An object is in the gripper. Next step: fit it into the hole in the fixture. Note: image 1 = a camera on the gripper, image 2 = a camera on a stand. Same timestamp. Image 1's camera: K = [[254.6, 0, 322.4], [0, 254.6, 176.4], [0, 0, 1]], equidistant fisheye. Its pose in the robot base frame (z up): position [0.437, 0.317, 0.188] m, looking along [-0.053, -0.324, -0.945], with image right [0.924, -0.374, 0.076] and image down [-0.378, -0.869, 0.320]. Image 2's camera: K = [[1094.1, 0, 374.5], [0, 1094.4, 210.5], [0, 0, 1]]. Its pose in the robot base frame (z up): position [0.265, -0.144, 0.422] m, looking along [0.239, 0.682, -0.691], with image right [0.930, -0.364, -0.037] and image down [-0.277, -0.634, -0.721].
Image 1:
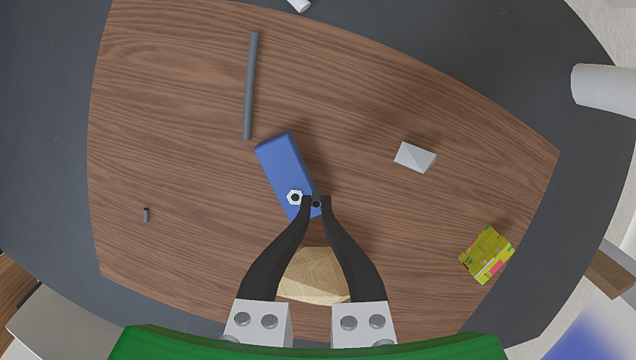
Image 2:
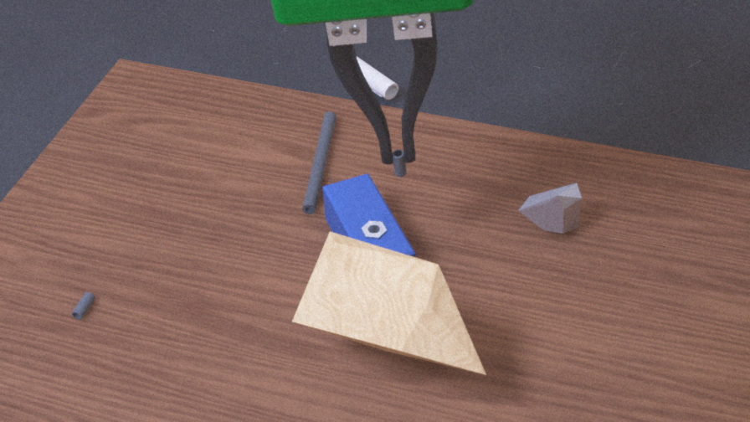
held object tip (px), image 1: (316,193)
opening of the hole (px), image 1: (295,197)
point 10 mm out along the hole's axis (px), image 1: (295,202)
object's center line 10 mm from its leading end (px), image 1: (316,200)
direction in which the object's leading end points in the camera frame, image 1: [0.00, -0.39, 0.92]
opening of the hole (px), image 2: (373,229)
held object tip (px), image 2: (400,172)
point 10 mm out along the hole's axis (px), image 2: (373,215)
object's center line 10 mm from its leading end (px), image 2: (398,159)
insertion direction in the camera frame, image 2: [0.04, 0.72, 0.69]
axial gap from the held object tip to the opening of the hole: 27.2 mm
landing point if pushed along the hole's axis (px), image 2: (401,210)
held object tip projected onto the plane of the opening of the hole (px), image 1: (314,179)

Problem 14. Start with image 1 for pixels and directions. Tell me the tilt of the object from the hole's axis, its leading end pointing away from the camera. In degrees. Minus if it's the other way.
-4.0

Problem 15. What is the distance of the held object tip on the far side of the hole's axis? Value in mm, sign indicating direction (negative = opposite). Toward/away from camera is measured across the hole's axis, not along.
-14.1

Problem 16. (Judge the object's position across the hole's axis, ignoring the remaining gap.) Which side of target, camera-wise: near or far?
Near.

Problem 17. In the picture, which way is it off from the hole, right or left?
right

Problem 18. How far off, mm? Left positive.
-15.0 mm

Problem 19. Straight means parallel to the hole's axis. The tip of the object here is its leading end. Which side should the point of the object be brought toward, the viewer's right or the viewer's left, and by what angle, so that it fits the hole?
The viewer's left, 4.4°

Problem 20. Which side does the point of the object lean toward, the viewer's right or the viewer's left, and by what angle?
The viewer's right, 4.4°
